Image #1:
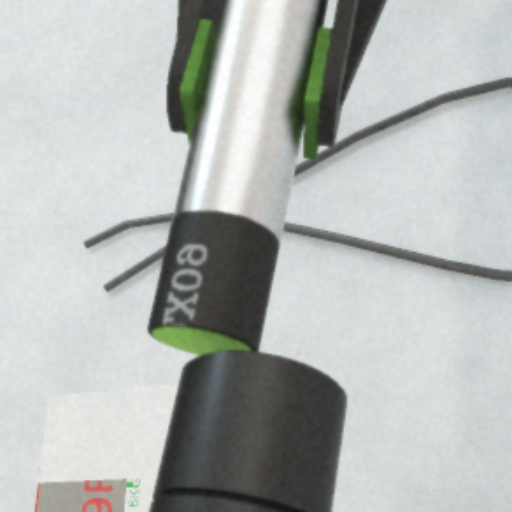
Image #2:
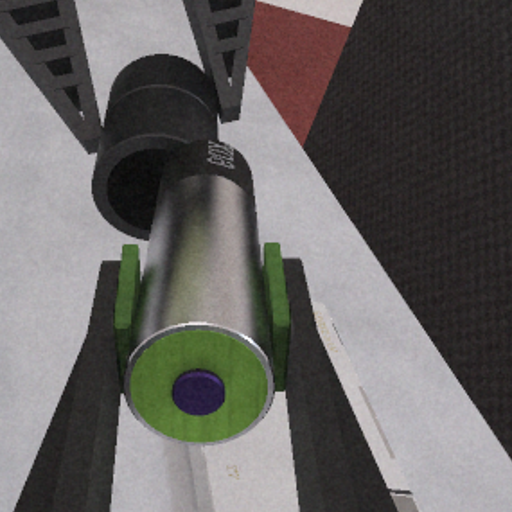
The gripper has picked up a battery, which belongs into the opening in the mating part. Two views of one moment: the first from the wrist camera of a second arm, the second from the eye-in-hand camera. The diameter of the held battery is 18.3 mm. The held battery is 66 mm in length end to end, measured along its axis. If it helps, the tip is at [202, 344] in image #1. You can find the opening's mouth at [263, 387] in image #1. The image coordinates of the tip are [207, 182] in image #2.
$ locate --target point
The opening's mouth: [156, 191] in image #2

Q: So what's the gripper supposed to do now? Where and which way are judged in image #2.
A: Swing the battery's tail end 2° to the right and 11° further from the camera, pivoting on its tip. Shift the battery 10.3 mm to the left and 5.2 mm further from the camera. Then slide it straight in.
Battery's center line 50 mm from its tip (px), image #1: [261, 68]
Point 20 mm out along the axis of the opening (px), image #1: [283, 281]
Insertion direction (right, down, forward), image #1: [-0.20, 0.90, -0.38]
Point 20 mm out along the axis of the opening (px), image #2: [151, 251]
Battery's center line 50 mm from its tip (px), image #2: [201, 319]
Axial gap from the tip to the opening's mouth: 3.9 mm
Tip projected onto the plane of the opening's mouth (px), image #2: [206, 171]
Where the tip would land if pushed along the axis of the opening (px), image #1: [197, 366]
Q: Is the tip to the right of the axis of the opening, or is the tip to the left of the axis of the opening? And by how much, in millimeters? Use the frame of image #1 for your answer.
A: Left, 11.1 mm
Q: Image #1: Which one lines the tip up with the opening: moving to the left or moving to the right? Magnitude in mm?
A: Right, 11.1 mm
